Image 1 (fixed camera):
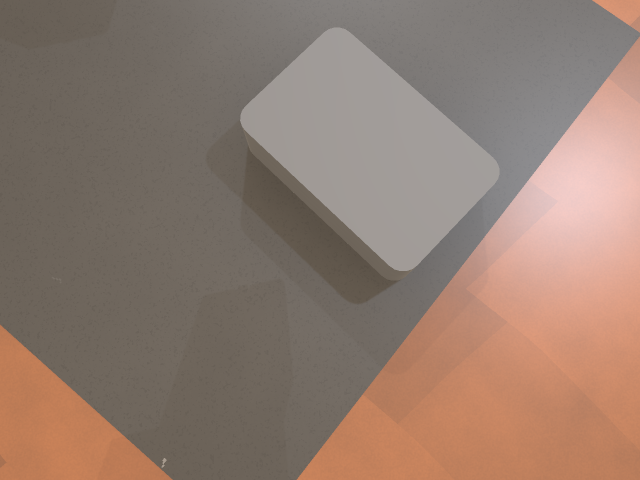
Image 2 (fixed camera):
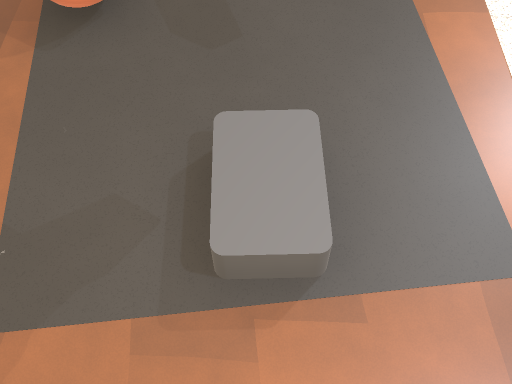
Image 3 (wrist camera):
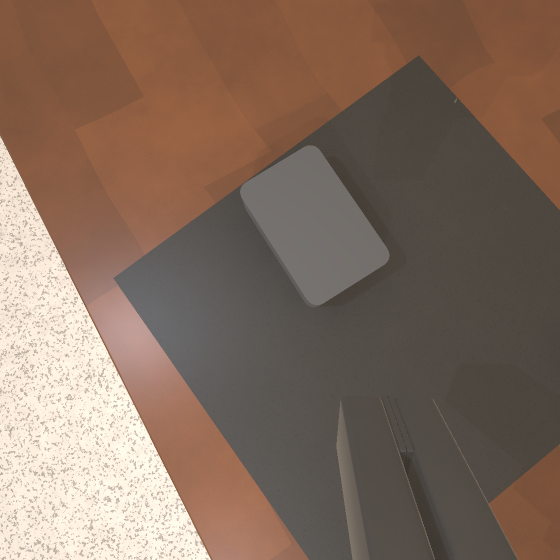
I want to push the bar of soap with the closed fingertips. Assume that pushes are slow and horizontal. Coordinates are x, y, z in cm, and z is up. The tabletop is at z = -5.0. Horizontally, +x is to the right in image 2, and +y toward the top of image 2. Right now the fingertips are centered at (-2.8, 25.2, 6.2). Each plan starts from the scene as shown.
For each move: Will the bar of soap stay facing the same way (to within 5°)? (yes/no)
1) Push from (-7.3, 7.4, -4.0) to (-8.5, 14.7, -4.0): no
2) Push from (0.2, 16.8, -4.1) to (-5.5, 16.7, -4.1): yes
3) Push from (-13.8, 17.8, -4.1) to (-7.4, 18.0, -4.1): no
